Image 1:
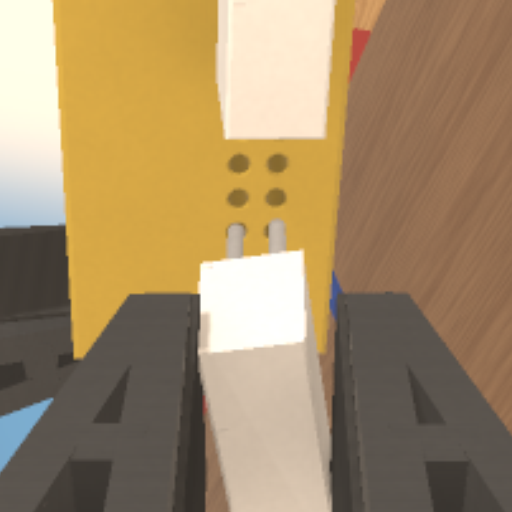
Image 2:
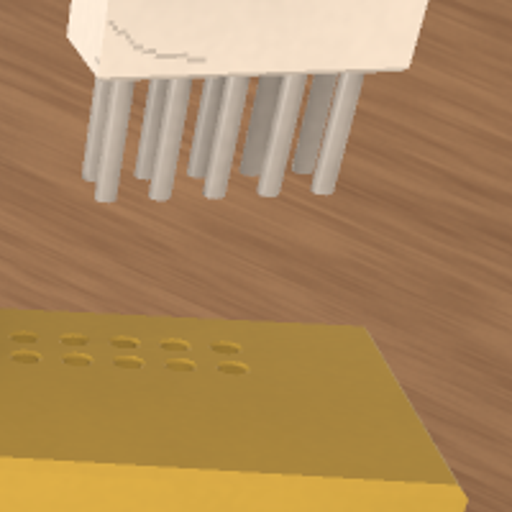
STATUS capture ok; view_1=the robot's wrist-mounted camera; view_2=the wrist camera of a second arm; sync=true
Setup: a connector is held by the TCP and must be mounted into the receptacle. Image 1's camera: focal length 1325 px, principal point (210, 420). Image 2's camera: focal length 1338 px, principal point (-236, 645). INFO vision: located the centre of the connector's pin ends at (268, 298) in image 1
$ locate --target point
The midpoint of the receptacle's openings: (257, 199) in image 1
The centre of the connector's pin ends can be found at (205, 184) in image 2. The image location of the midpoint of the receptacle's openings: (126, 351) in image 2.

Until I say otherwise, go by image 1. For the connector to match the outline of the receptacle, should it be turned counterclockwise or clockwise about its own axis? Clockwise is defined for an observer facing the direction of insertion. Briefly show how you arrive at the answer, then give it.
Across its leading end, its midline runs from (241, 301) to (296, 294)
Matched to the receptacle, that would run from (241, 297) to (296, 299)
So it's rolled about 11° counterclockwise
=> Clockwise

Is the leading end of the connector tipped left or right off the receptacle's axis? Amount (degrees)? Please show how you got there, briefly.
Leading end at (268, 298)
20 mm back along its center line: (268, 443)
If it were straight, that would be at (292, 443)
The difference has a component of 23.1 px left
At about 13.31 px/mm, that's 23.1 / 13.31 = 1.7 mm
Its back end leans asin(1.7 / 20) = 5° that way, so its leading end points right
=> 5 deg right

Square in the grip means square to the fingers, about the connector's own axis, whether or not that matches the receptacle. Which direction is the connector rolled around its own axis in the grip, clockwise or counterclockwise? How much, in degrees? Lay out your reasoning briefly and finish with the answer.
Across its leading end, its midline runs from (241, 301) to (296, 294)
Square in the fingers, that would run from (241, 298) to (296, 298)
So it's rolled about 8° counterclockwise
=> 8 deg counterclockwise

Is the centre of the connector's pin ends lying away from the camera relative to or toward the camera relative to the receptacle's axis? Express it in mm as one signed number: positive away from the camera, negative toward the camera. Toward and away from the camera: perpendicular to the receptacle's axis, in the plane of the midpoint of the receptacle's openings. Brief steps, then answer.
Image 1: leading end at (268, 298), receptacle at (257, 199)
Image 2: leading end at (205, 184), receptacle at (126, 351)
Let g be the gap along the axis, d the offset away from image 1's camera, and s the offset to the right in image 1
s ≈ -0.4 mm
In image 1 it looks 8.6 mm out along the axis: 0.49 g + 0.87 d = 8.6
In image 2 it looks 11.0 mm out along the axis: 0.93 g + 0.12 d + 0.36 s = 11.0
Solving: g = 11.5 mm, d = 3.4 mm
=> 3.4
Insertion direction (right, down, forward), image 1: [-0.05, -0.62, 0.78]
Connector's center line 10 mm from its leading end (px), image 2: (238, 20)
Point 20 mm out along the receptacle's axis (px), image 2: (176, 45)
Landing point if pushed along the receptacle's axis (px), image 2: (173, 353)
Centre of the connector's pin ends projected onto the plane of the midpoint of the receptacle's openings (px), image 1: (257, 230)

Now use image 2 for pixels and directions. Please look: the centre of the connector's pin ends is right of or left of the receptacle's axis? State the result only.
Right

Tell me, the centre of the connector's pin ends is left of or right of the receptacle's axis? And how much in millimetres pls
3.2 mm right
